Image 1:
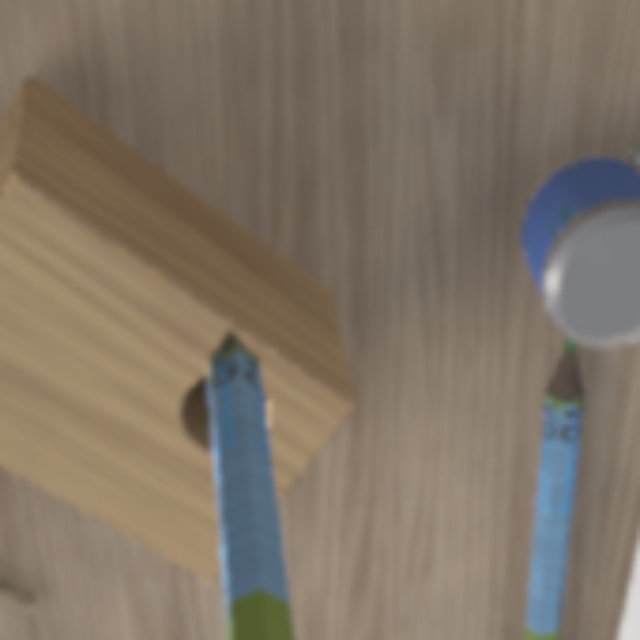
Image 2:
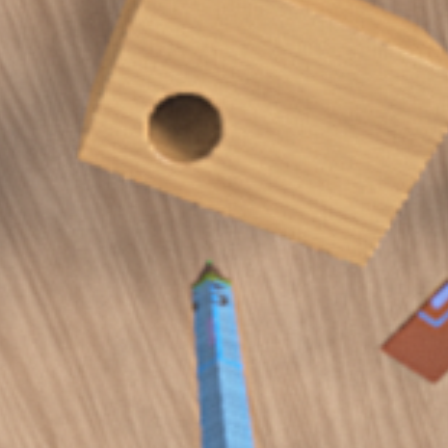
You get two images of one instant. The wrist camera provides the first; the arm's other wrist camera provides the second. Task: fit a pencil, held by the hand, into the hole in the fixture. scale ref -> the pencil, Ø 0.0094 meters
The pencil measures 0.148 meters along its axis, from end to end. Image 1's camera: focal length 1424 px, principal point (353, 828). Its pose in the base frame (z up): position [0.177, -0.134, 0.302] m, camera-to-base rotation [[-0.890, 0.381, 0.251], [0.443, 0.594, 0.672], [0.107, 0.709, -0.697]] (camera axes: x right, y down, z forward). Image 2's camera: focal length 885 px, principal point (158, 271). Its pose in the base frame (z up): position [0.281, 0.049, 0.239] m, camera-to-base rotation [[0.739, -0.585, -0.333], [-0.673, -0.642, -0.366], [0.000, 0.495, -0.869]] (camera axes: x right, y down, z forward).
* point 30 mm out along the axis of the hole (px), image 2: (188, 184)
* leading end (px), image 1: (229, 332)
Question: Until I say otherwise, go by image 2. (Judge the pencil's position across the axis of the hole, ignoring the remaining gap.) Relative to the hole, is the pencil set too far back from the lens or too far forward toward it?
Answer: Too far back from the lens, 25 mm.
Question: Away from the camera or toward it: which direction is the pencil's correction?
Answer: Toward the camera.
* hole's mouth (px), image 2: (184, 129)
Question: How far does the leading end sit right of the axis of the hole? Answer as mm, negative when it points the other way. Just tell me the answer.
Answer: 3
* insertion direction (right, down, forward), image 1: [-0.11, -0.71, 0.70]
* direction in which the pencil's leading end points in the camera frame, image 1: [-0.11, -0.71, 0.70]
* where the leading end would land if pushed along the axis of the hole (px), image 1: (225, 288)
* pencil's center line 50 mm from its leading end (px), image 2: (223, 403)
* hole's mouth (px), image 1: (225, 414)
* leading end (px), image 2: (208, 262)
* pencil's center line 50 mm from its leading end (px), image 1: (245, 489)
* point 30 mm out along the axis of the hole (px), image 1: (232, 499)
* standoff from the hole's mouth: 17 mm
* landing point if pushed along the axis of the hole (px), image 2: (205, 227)
